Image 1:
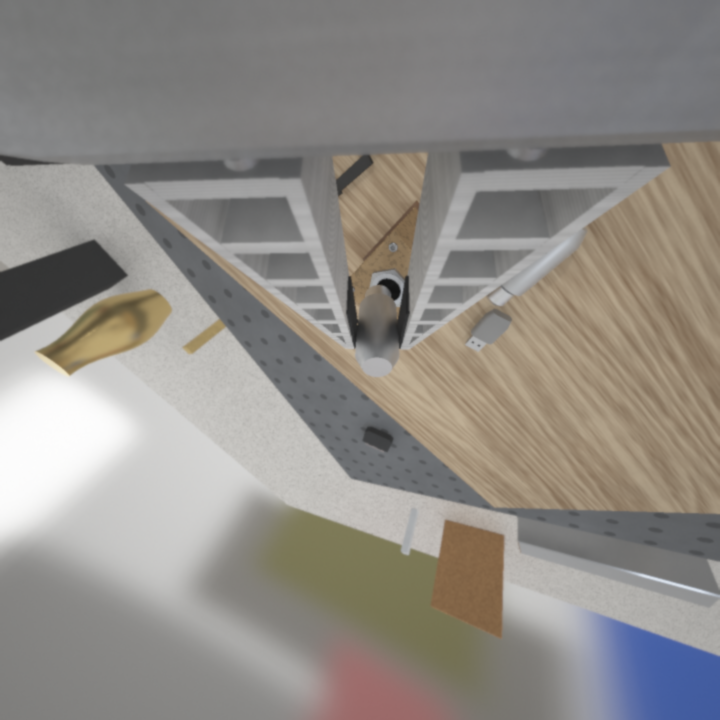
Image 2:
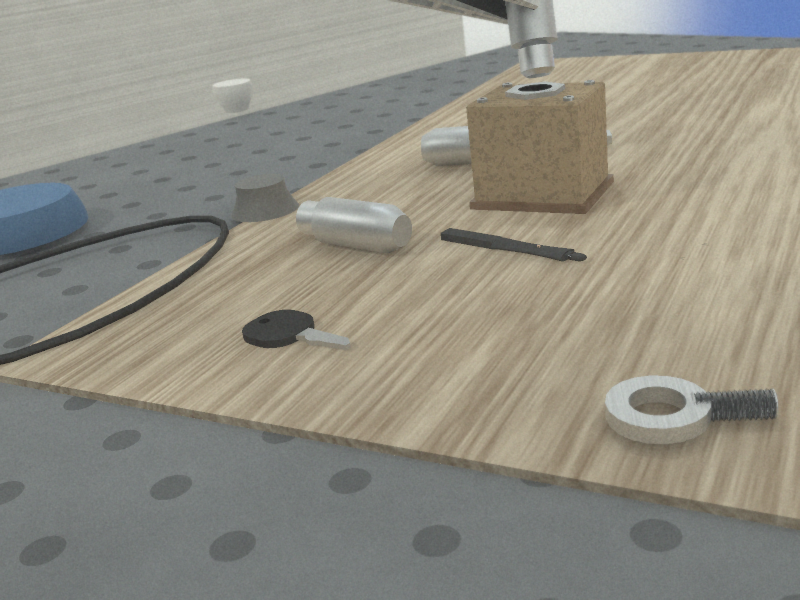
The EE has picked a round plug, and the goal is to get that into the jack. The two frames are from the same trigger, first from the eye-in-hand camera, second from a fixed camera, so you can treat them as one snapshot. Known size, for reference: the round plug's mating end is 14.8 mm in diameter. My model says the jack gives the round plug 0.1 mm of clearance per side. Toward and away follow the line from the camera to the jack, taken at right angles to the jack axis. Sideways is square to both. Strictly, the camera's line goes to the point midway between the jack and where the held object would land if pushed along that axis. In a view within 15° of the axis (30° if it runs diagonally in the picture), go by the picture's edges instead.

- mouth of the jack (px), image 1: (388, 290)
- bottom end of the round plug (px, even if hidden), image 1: (377, 294)
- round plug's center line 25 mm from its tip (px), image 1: (377, 322)
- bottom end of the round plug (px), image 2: (538, 75)
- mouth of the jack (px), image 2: (535, 87)
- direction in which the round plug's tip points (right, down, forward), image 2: [0.14, 0.99, 0.06]
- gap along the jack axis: 6 mm
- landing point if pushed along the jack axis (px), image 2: (539, 89)
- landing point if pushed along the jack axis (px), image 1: (381, 289)

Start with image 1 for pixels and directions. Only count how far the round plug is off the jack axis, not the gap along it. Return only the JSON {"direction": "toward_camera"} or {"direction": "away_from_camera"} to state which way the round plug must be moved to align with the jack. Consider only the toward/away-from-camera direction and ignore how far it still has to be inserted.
{"direction": "toward_camera"}

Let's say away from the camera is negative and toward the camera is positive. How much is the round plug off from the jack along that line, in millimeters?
-2 mm

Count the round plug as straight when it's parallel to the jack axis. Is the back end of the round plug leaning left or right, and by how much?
Right, 19°
